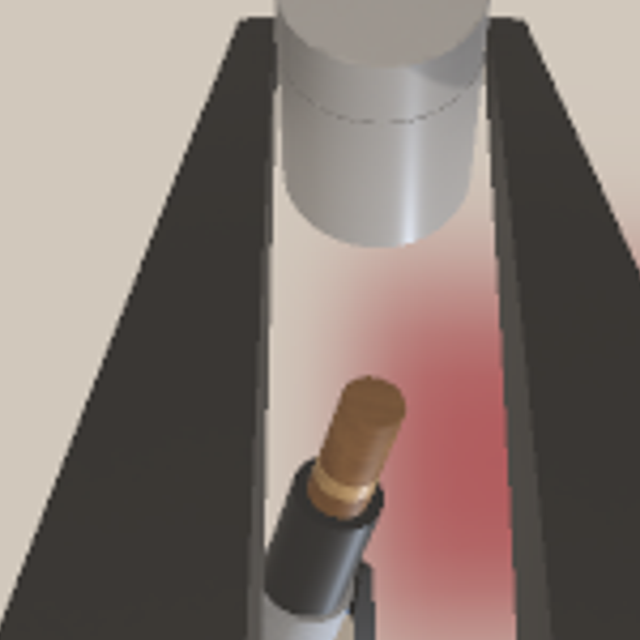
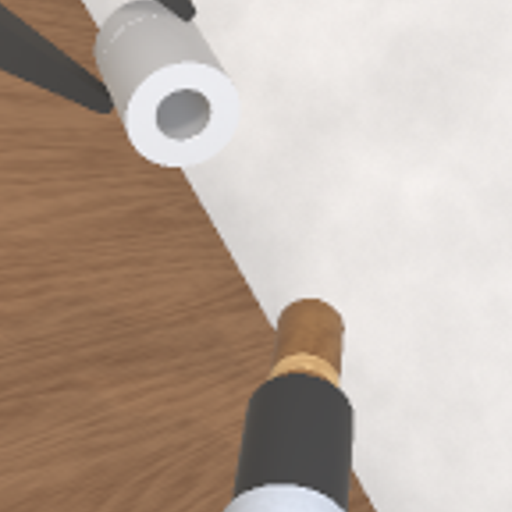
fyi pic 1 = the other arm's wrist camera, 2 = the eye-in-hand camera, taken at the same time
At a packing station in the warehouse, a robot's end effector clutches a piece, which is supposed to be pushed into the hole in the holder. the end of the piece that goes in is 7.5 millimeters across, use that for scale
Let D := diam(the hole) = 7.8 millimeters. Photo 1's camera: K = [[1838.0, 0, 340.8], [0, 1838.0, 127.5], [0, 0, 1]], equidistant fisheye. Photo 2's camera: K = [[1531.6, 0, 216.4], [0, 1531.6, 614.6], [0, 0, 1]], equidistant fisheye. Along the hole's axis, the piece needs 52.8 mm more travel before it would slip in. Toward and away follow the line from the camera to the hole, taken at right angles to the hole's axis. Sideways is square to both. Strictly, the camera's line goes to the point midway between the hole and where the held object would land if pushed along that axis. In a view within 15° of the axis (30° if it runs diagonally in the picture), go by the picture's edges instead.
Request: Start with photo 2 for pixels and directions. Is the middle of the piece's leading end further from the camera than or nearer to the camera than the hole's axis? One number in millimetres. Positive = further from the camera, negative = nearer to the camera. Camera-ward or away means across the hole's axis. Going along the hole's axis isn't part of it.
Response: 2.5

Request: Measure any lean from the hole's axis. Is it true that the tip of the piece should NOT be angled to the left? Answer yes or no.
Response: no

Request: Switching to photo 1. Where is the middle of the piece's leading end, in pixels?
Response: (374, 400)

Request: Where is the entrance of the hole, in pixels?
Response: (377, 166)

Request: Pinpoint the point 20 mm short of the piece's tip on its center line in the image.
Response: (332, 506)

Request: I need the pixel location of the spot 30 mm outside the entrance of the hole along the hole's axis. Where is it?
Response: (372, 329)

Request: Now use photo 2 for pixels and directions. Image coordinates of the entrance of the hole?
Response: (183, 115)

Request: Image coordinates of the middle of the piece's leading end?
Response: (310, 325)

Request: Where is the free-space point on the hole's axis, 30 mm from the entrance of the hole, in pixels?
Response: (237, 217)

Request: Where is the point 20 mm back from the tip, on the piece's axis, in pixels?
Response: (298, 434)

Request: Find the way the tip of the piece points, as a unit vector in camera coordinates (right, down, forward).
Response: [0.11, -0.70, 0.71]

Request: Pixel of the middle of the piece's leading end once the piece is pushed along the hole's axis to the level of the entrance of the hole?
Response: (202, 123)

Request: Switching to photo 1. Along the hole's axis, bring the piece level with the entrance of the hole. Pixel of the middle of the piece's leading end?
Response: (384, 136)

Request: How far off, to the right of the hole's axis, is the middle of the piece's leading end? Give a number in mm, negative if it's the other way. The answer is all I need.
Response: 0.5
